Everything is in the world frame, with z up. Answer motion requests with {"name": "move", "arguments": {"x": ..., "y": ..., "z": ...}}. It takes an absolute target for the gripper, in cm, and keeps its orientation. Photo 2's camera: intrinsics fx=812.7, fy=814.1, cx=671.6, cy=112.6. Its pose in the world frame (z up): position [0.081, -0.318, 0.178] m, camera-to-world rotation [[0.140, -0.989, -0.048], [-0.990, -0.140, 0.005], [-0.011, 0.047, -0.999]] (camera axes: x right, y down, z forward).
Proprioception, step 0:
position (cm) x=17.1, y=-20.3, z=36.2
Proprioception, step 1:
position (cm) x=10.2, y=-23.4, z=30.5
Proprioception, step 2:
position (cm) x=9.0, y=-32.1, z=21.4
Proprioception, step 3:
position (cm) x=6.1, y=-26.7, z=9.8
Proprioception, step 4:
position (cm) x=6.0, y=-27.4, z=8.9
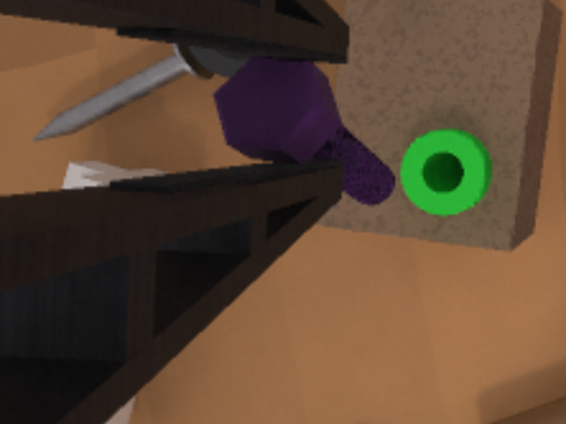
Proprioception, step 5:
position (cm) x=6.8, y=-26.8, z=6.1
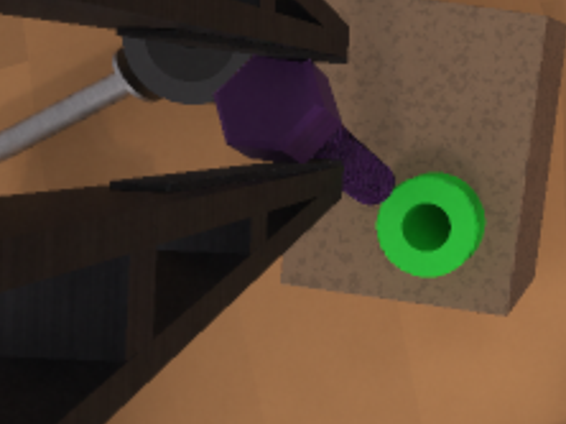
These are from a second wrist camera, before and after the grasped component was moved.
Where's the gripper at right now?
x=6.8, y=-26.8, z=6.1
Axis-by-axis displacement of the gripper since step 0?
x=-10.3, y=-6.5, z=-30.1
